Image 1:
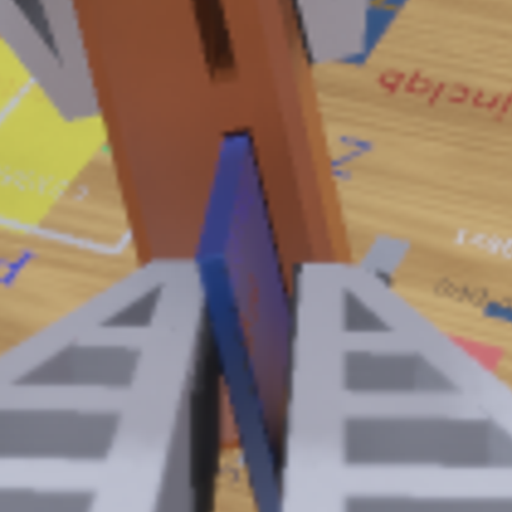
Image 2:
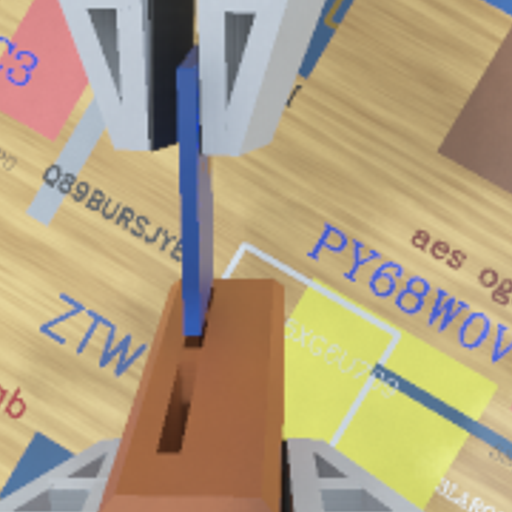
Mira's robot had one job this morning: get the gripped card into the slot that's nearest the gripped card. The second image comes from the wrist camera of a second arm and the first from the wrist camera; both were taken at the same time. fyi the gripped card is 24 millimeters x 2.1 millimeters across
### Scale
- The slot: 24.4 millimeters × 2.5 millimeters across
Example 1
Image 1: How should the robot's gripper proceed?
It's lined up and straight, so push it straight in.

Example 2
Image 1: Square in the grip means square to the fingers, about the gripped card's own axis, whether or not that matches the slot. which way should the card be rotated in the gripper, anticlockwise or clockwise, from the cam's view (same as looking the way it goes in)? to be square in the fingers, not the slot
clockwise

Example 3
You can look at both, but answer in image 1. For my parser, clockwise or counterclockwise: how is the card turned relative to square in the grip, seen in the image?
counterclockwise
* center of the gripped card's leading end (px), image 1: (266, 268)
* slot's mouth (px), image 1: (266, 262)
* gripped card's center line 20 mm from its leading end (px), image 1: (255, 353)
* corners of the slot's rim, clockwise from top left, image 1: (222, 132), (250, 127), (309, 387), (282, 392)
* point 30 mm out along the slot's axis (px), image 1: (251, 396)
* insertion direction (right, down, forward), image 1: [-0.01, -0.30, 0.95]
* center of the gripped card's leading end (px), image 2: (199, 304)
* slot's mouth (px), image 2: (200, 315)
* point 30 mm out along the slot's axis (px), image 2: (194, 84)
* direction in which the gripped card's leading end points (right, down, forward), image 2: [0.00, 0.91, 0.41]
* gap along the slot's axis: 1.5 mm
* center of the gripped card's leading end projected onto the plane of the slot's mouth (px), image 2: (200, 315)
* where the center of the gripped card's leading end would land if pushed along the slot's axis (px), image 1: (266, 262)
